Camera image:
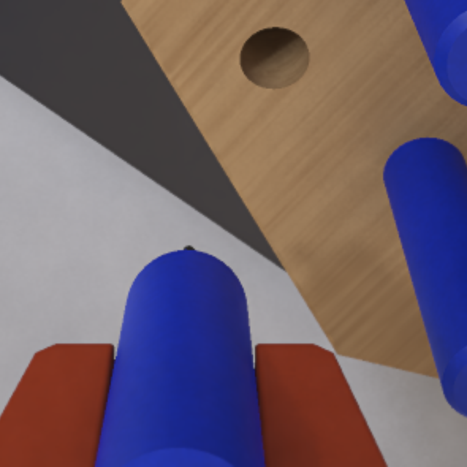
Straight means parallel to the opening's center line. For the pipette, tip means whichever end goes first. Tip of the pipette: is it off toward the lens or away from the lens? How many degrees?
Away from the lens, 21°
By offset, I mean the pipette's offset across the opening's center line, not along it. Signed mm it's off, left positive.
12.3 mm
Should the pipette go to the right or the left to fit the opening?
It should go to the right.
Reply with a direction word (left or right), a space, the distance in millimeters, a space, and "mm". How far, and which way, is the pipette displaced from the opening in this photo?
left 12.3 mm
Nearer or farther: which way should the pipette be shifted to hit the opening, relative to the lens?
Nearer
